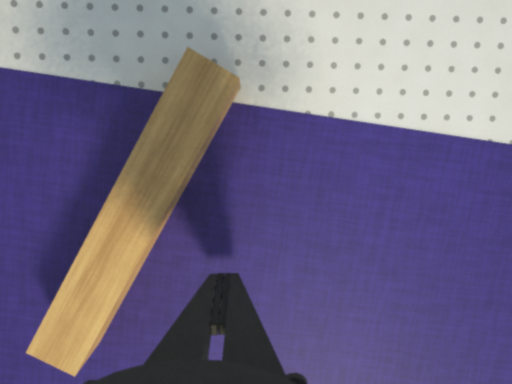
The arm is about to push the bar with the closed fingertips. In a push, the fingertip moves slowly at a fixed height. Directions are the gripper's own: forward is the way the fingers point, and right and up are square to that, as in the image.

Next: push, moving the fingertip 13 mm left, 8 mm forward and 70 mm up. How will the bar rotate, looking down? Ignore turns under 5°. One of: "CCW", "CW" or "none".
CCW

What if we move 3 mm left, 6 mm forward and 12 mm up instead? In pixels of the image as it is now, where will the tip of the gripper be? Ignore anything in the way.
[216, 242]

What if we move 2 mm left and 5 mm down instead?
[220, 289]
